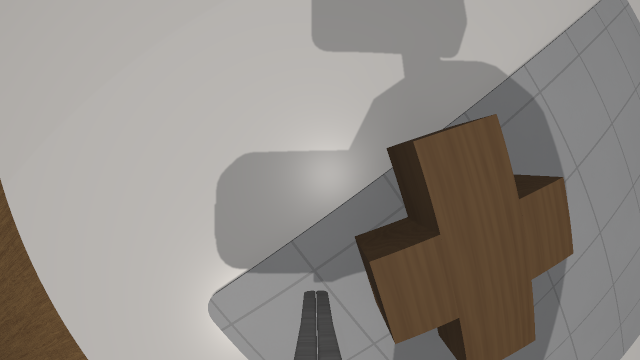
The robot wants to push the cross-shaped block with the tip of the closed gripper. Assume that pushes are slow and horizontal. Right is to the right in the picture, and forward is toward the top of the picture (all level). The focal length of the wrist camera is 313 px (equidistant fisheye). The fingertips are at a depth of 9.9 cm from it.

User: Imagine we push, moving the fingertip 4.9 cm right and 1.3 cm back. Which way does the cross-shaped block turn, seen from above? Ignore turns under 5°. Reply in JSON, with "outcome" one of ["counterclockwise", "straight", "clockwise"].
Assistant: {"outcome": "counterclockwise"}

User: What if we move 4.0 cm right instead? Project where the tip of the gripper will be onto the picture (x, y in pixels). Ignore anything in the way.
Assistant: (430, 293)

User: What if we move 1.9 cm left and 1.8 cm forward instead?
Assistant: (257, 245)

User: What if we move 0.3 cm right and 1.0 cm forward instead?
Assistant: (325, 270)

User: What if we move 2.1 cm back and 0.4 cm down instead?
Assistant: (316, 344)

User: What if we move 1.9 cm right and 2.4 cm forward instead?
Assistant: (374, 227)
